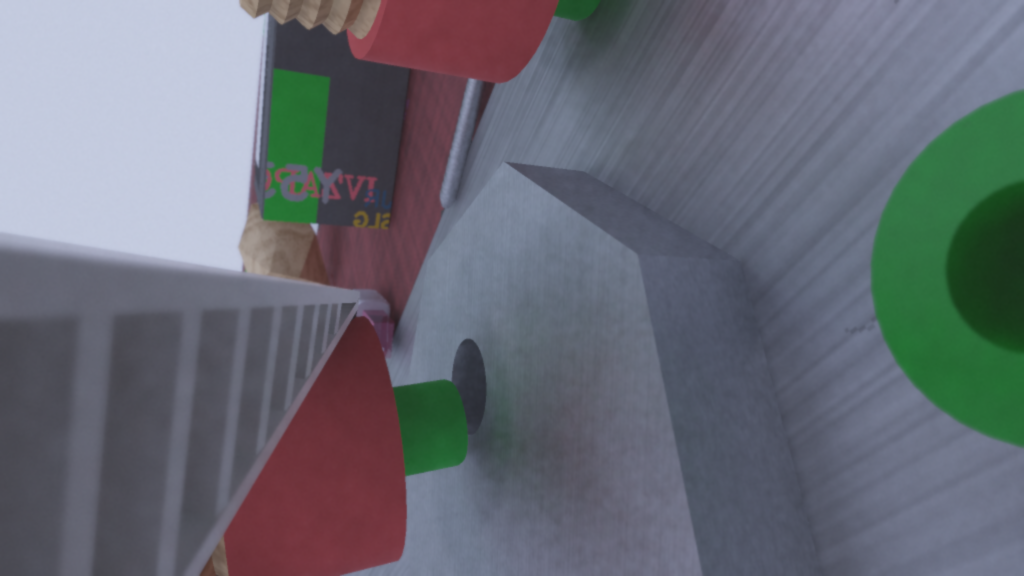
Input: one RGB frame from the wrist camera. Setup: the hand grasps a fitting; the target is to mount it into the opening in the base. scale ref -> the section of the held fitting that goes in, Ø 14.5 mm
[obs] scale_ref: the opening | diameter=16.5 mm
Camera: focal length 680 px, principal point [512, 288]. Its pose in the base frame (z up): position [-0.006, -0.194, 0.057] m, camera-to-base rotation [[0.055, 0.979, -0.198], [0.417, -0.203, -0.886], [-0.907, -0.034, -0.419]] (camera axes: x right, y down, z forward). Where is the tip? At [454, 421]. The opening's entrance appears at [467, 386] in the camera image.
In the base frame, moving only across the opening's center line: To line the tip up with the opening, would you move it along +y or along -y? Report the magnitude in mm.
0.0 mm

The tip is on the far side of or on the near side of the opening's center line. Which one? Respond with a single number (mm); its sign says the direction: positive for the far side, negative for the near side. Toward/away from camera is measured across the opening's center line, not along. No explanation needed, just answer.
-0.2

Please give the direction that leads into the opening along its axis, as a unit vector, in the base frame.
[0.00, 0.00, -1.00]

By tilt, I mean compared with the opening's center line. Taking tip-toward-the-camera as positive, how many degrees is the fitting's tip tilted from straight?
3 degrees

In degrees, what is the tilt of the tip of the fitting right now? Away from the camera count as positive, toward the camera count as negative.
-3°

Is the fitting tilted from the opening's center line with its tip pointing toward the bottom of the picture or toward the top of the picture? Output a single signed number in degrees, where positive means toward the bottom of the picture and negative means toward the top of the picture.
-7

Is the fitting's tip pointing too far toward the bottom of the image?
No

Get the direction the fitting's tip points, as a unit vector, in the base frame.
[-0.12, 0.06, -0.99]

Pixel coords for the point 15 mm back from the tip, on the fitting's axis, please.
[364, 437]

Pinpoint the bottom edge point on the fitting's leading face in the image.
[459, 462]

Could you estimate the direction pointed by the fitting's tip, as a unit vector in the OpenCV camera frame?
[0.92, -0.10, 0.39]

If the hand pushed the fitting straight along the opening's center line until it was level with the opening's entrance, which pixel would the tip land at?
[469, 420]

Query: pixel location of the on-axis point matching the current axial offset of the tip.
[452, 386]
